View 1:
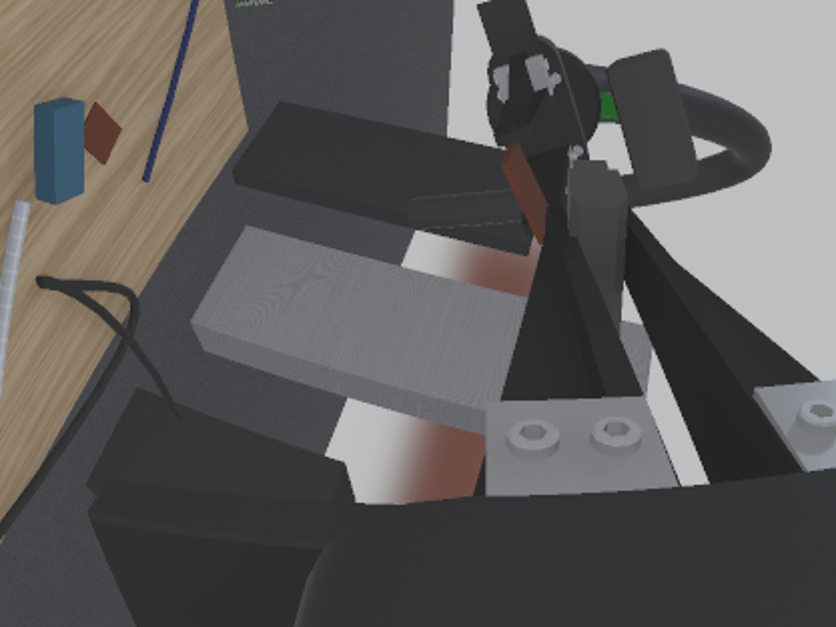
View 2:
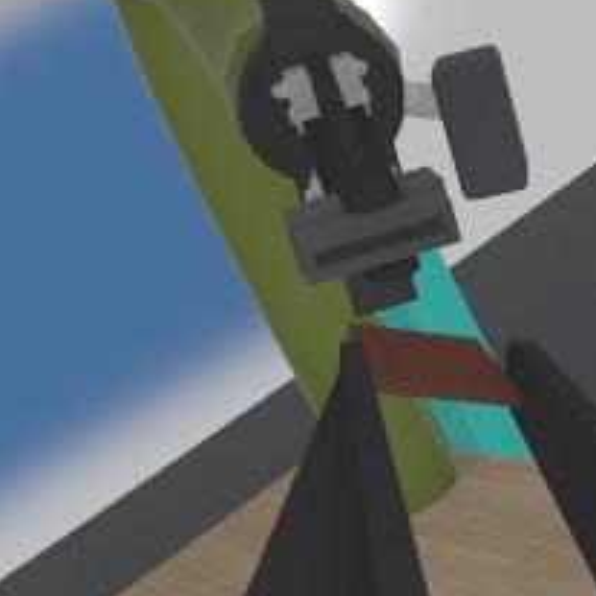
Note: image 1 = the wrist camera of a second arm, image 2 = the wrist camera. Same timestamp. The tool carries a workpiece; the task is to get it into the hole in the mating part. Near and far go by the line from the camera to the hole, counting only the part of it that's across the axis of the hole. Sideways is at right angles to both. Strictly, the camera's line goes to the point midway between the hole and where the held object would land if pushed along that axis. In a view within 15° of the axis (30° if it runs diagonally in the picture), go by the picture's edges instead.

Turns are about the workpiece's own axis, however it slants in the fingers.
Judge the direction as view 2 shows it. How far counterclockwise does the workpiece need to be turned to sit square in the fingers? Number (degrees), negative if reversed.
7.5
